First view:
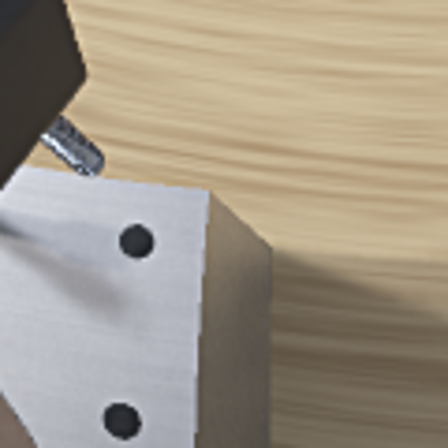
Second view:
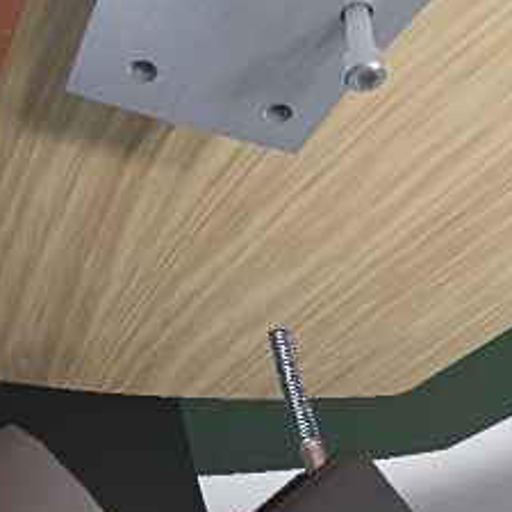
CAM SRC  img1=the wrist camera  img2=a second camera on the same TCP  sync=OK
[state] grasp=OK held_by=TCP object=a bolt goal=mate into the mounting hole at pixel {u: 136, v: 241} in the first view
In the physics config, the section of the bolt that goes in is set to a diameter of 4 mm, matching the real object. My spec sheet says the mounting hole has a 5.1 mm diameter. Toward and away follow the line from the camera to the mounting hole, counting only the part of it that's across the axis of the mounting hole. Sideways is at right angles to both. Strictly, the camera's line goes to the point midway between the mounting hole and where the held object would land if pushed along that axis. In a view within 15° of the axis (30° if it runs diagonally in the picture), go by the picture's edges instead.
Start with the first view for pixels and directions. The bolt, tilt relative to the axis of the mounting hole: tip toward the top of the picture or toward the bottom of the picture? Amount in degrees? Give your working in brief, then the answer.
Tip at (89, 162)
10 mm back along its center line: (46, 123)
If it were straight, that would be at (46, 123)
The difference has a component of 0.0 px toward the top of the picture
At about 9.04 px/mm, that's 0.0 / 9.04 = 0.0 mm
Its rear end leans asin(0.0 / 10) = 0° that way
Answer: 0°
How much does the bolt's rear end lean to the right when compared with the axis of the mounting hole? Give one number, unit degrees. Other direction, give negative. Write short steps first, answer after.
Tip at (89, 162)
10 mm back along its center line: (46, 123)
If it were straight, that would be at (46, 123)
The difference has a component of 0.0 px to the right
At about 8.86 px/mm, that's 0.0 / 8.86 = 0.0 mm
Its rear end leans asin(0.0 / 10) = 0° that way
Answer: 0
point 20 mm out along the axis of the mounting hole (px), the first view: (68, 188)
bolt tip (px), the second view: (279, 331)
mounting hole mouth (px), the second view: (278, 113)
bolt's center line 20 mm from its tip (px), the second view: (315, 462)
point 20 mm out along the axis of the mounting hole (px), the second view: (291, 222)
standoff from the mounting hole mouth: 33.4 mm
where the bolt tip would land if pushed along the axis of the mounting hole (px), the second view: (251, 143)
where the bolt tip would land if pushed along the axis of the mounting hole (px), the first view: (203, 255)
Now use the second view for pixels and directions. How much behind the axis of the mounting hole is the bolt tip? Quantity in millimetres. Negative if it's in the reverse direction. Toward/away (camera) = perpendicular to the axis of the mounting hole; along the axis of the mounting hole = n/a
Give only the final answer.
7.8
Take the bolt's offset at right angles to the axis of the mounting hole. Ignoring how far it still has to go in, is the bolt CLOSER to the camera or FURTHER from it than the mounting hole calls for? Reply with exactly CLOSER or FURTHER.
FURTHER
